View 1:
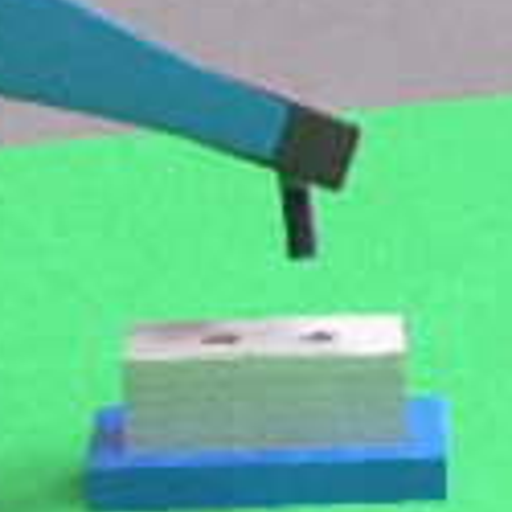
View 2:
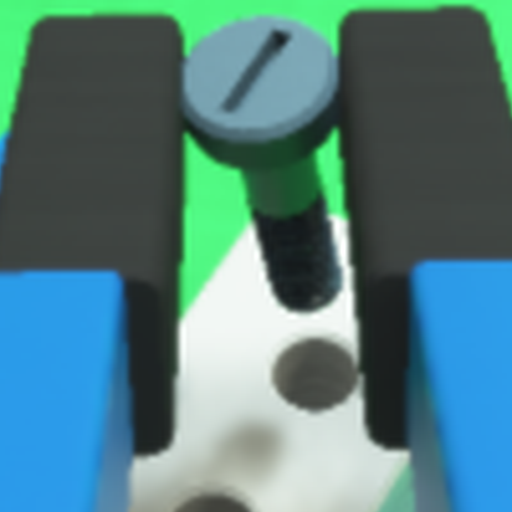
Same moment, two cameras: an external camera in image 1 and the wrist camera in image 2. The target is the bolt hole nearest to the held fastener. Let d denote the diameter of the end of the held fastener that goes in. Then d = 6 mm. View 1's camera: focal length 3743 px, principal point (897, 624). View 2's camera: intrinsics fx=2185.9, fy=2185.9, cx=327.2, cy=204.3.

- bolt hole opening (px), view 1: (316, 335)
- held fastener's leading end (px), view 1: (303, 257)
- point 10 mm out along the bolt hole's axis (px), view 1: (313, 282)
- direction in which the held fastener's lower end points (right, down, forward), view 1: [0.08, 0.96, 0.26]
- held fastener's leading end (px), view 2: (307, 284)
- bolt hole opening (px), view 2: (315, 370)
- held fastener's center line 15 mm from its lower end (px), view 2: (279, 169)
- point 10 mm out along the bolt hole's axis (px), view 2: (315, 303)
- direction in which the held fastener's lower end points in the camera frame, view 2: [0.13, 0.59, 0.80]
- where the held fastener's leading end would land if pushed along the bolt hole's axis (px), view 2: (307, 386)
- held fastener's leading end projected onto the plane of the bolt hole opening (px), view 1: (306, 335)
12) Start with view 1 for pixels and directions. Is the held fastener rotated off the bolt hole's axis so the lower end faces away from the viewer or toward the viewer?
toward
